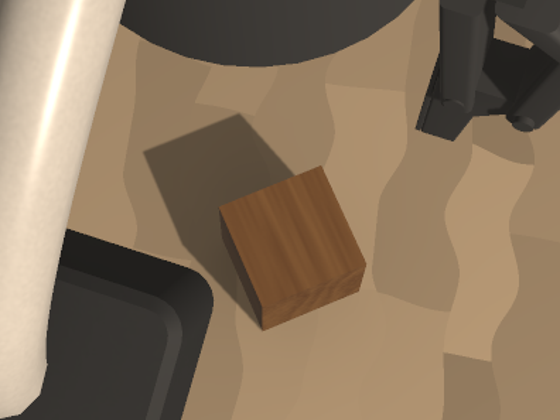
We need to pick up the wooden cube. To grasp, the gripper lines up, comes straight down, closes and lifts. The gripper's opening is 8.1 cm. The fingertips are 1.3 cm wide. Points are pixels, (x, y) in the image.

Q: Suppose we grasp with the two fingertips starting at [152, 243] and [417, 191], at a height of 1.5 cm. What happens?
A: It's held firmly, and lifts cleanly.
